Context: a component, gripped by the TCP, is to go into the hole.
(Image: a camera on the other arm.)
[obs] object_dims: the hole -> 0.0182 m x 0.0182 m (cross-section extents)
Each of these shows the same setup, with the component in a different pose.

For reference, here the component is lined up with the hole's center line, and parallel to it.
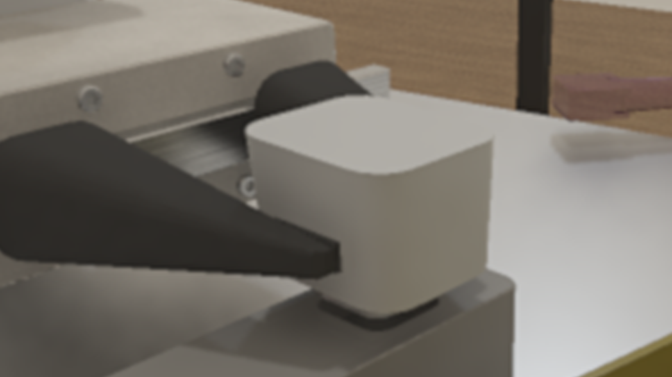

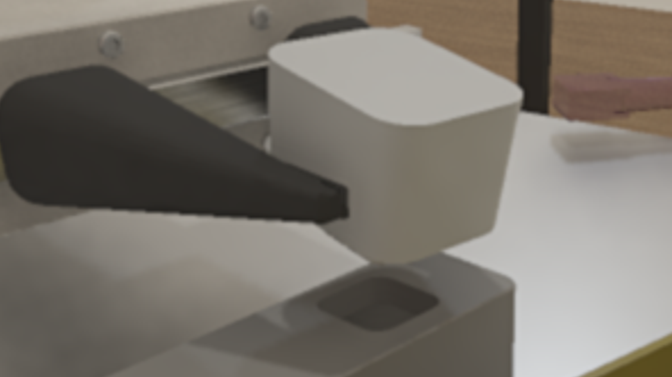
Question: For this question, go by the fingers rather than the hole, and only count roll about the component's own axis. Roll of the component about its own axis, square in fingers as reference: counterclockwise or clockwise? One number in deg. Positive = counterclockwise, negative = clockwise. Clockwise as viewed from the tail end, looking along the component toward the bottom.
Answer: -0.1
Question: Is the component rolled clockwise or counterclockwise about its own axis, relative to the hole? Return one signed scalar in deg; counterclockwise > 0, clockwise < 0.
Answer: -3.7
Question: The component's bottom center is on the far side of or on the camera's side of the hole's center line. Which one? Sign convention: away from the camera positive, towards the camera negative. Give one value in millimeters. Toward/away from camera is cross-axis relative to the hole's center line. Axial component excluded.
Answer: 1.4
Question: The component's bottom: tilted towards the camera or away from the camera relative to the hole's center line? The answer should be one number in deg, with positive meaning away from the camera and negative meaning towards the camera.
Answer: 5.9
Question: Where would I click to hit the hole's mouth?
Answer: x=378, y=302

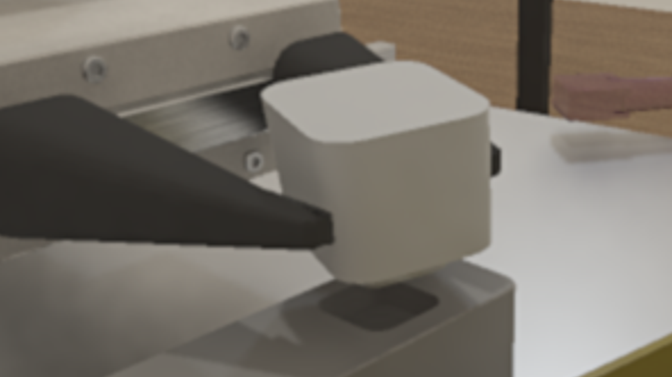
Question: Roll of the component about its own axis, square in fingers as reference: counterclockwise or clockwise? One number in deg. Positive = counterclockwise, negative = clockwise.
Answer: -22.5
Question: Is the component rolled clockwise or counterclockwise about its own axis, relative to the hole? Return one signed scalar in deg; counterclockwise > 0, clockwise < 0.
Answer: -22.4
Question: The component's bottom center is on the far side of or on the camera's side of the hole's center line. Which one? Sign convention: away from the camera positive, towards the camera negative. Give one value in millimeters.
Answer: 1.2
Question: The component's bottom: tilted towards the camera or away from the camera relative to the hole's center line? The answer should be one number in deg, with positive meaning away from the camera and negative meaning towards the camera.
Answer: 1.3
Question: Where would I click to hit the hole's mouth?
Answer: x=378, y=302

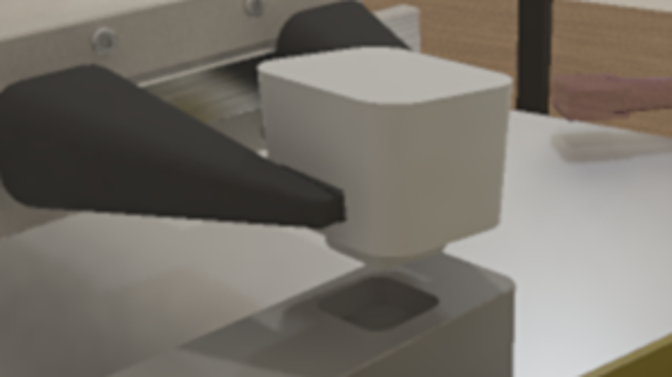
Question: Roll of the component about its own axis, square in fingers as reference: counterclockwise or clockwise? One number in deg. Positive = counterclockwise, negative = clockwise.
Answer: 0.1
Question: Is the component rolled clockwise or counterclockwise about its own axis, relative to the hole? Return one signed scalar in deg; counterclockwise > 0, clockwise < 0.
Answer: -3.6
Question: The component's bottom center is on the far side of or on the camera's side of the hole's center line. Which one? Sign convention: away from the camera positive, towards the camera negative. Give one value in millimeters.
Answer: -2.5
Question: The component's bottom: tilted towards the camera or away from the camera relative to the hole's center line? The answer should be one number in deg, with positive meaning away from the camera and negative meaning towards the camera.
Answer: -2.9
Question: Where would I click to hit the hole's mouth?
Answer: x=378, y=302

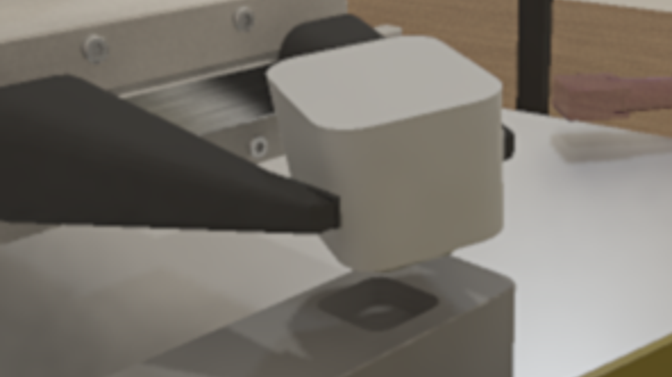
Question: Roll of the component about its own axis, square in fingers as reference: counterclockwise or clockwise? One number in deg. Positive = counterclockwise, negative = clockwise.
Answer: -23.9
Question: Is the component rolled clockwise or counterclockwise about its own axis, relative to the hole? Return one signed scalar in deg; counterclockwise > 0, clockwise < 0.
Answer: -23.9
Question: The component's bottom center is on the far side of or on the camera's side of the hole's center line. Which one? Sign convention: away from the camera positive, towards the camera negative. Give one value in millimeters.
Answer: -1.9
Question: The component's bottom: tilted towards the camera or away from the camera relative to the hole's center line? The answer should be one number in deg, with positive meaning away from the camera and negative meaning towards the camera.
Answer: 4.3
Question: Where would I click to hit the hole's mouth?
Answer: x=378, y=302

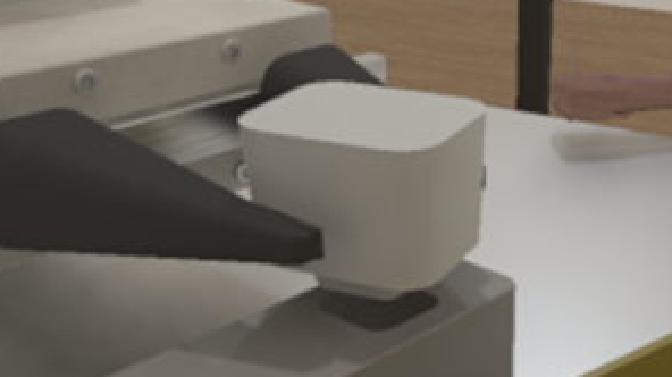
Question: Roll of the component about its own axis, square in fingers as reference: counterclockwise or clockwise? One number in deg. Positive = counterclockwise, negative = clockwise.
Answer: 17.7
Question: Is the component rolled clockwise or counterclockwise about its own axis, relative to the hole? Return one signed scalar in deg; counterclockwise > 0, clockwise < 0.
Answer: 17.7
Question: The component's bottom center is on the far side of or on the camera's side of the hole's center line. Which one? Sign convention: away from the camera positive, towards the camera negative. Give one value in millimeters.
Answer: 2.3
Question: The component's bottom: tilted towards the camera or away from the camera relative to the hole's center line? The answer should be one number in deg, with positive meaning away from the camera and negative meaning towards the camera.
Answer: 0.0
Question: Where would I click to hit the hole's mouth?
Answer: x=378, y=302

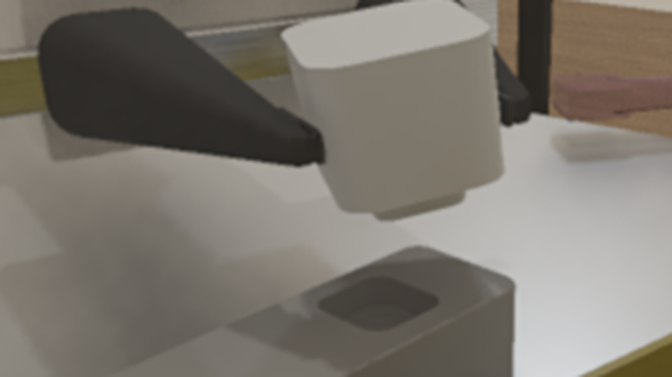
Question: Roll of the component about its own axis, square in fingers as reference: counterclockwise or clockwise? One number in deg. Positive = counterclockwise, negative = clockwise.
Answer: -17.2
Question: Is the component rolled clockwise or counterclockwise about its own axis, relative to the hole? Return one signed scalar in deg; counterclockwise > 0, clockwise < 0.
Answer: -32.6
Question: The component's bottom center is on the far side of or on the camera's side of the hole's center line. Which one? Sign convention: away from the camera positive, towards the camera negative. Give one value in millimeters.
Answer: 6.3
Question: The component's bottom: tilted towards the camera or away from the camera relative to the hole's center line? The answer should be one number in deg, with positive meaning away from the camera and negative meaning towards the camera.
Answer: 0.0
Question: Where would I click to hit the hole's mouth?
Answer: x=378, y=302

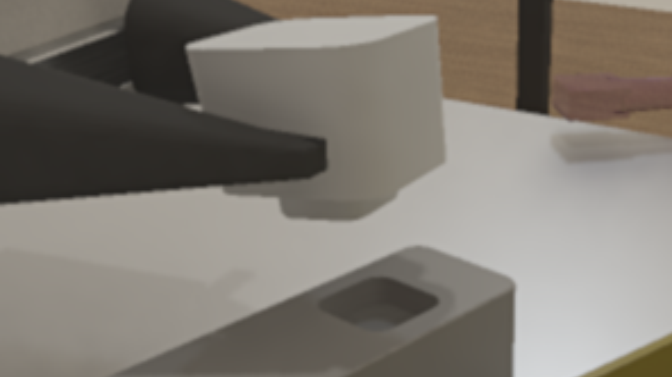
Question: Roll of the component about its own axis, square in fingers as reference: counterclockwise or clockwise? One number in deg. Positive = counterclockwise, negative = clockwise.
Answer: -4.6
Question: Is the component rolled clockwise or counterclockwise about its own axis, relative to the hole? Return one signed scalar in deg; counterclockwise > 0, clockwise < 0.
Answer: 16.0
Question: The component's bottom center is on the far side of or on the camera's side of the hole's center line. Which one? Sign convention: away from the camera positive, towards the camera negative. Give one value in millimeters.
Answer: 5.3
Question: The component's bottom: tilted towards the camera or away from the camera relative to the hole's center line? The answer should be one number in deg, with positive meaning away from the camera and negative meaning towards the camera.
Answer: -5.7
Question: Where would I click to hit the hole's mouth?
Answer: x=378, y=302
